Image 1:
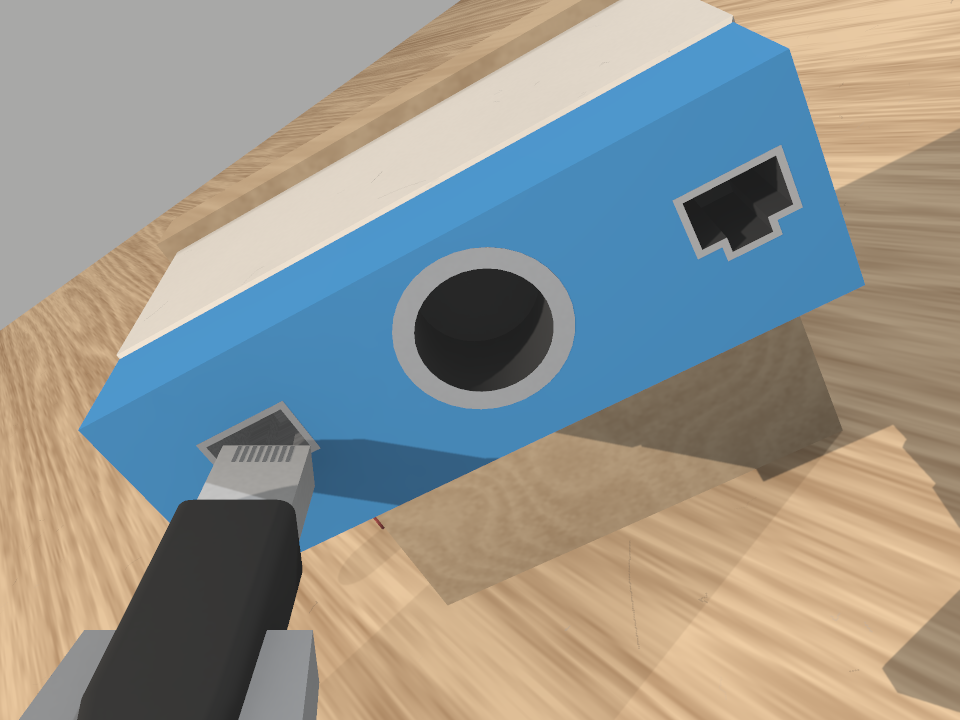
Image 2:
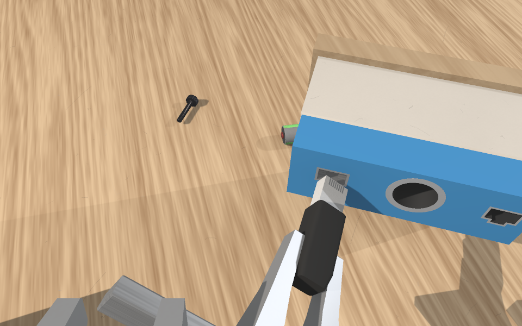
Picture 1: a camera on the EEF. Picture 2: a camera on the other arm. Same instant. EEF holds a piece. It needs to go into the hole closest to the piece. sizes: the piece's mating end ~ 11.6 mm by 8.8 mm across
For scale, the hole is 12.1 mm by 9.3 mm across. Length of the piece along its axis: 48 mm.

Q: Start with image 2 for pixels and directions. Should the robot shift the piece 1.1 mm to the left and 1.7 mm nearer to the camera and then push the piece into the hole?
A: No. Swing the piece's rear end 2 degrees to the right and 4 degrees further from the camera, pivoting on its leading end. Roll it 28 degrees anticlockwise, as seen from its rear end. Then make that move, and push it straight in.
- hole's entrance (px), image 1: (258, 446)
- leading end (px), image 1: (269, 464)
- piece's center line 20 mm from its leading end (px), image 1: (231, 566)
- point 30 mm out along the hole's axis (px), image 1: (216, 613)
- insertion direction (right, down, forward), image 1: [-0.07, -0.50, 0.86]
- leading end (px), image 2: (332, 185)
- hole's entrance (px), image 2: (331, 177)
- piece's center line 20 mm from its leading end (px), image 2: (322, 222)
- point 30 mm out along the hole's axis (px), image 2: (318, 237)
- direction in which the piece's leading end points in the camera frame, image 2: [0.31, -0.70, 0.64]
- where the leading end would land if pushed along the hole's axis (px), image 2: (333, 179)
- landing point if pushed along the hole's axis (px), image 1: (272, 451)
